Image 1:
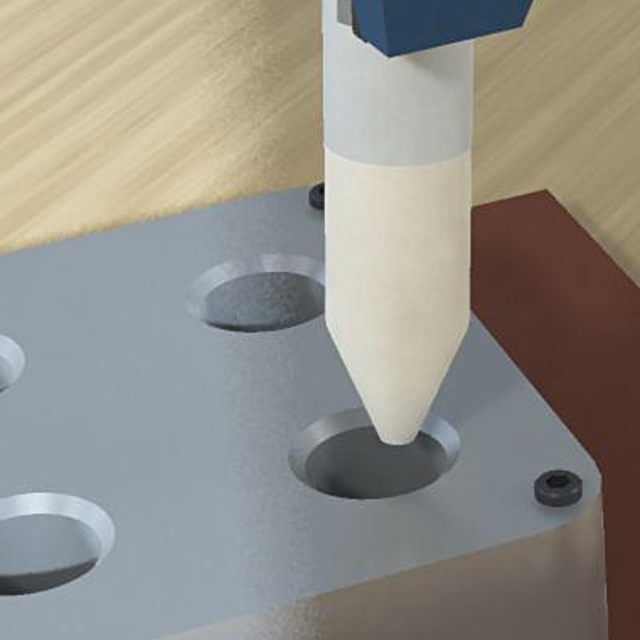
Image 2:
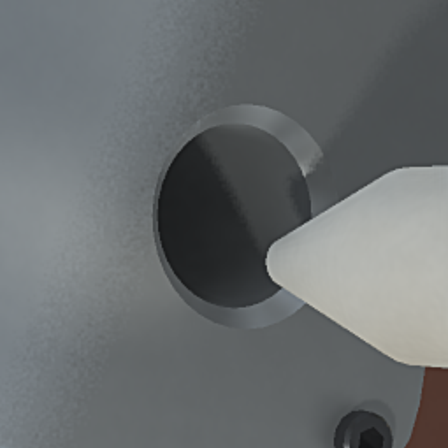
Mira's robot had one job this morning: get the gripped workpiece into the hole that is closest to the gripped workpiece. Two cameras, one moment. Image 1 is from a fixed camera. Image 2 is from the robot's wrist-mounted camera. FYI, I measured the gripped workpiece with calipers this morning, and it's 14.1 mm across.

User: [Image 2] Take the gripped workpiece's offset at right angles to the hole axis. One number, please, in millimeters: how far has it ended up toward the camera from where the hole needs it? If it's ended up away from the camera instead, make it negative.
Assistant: -1.2 mm
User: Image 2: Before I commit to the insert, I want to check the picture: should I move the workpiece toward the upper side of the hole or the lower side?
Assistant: Move it toward the upper side in the picture.
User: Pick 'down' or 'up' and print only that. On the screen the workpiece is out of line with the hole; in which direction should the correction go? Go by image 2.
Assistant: up
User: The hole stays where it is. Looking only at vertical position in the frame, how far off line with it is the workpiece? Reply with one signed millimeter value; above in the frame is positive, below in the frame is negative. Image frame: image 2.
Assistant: -3.3 mm
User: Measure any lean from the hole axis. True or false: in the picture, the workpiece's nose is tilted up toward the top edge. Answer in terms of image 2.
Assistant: False
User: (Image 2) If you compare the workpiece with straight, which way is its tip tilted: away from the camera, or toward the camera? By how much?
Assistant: Toward the camera, 6.6 degrees
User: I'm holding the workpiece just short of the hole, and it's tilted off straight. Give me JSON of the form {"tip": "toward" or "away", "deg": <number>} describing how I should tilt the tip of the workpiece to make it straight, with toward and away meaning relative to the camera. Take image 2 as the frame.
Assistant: {"tip": "away", "deg": 6.6}
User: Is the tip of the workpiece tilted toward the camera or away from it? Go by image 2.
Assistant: toward
